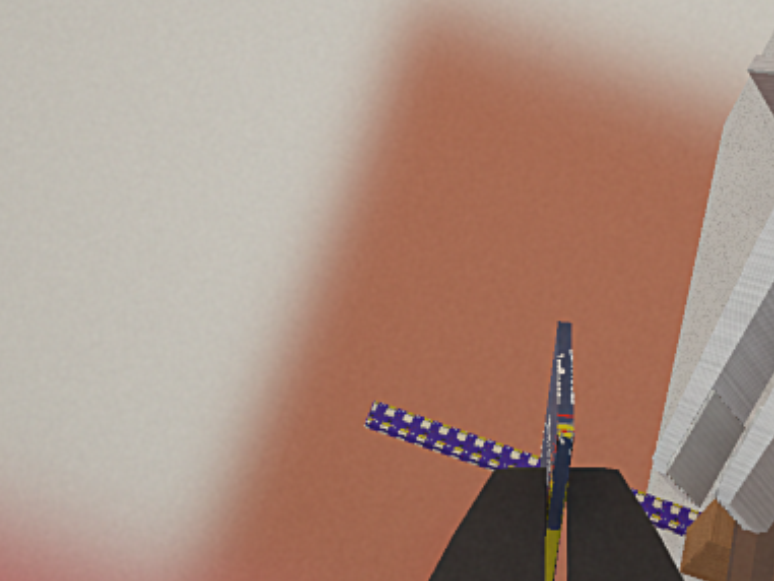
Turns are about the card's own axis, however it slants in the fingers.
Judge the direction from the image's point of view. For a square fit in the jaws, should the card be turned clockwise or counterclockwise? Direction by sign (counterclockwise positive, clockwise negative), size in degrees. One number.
7
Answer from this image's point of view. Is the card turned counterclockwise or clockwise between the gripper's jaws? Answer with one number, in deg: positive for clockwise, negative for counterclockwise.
7
